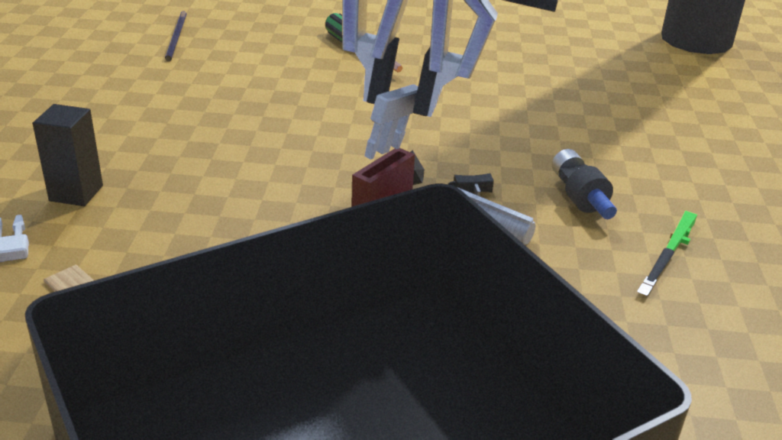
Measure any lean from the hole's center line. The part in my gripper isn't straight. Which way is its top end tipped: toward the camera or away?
Away from the camera.

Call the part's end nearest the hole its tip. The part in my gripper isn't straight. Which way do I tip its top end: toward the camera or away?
Toward the camera.

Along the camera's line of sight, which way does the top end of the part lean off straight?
Away from the camera

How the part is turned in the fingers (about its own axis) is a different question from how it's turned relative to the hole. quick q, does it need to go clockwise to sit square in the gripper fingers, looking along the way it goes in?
no

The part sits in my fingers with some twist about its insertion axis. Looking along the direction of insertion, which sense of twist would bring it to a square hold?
Counterclockwise

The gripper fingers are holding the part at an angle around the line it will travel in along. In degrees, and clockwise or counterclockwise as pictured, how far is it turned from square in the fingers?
23.8 degrees, clockwise

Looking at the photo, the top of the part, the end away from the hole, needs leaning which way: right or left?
left

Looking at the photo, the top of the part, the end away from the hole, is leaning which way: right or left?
right

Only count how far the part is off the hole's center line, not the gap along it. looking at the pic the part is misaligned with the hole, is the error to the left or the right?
to the left

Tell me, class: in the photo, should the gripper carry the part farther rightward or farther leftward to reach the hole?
It should carry it farther rightward.

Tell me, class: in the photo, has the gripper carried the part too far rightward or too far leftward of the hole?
It has carried it too far leftward.

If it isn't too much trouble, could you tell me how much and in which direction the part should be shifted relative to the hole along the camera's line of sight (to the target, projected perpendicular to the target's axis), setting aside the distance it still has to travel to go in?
2.6 mm toward the camera
